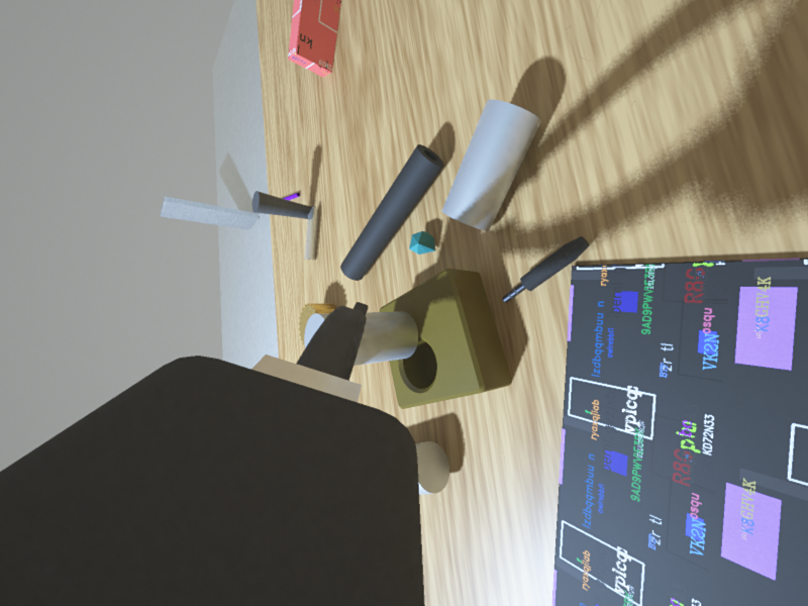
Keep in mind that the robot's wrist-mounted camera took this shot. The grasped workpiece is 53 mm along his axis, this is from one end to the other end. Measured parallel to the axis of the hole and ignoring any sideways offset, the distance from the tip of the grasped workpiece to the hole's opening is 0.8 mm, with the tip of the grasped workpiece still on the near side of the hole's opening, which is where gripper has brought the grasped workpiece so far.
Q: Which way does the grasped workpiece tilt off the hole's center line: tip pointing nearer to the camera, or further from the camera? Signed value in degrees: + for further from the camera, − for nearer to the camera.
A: -1
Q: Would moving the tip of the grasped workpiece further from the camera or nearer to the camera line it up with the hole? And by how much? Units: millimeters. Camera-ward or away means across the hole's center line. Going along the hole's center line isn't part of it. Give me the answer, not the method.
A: 8.5 mm nearer
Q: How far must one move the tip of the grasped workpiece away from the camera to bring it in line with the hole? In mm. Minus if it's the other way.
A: -8.5
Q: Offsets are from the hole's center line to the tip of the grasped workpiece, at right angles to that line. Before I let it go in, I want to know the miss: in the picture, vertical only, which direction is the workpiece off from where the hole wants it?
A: Up
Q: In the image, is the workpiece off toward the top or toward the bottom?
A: Top
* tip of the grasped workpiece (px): (402,334)
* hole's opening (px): (416,364)
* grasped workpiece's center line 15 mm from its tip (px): (381,336)
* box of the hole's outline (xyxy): [400, 339, 434, 389]
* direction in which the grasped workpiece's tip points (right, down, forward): [0.76, 0.00, 0.65]
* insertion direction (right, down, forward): [0.75, 0.02, 0.66]
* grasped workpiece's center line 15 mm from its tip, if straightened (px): (381,336)
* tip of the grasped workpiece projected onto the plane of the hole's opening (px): (403,334)
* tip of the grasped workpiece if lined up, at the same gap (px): (415,364)
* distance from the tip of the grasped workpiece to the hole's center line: 18.8 mm
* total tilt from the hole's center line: 1°
